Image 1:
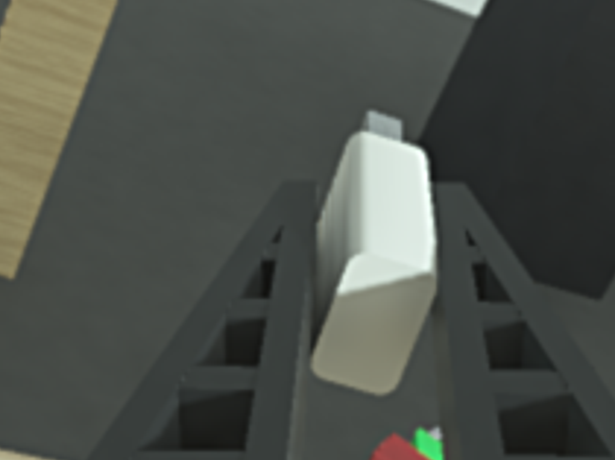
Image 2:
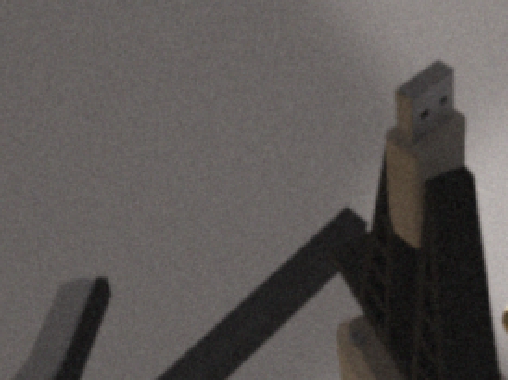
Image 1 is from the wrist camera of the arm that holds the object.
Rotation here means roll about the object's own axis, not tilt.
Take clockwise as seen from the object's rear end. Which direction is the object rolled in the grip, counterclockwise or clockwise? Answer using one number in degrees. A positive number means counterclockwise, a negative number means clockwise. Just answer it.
-18
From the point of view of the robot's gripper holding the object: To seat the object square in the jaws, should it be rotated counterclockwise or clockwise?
counterclockwise
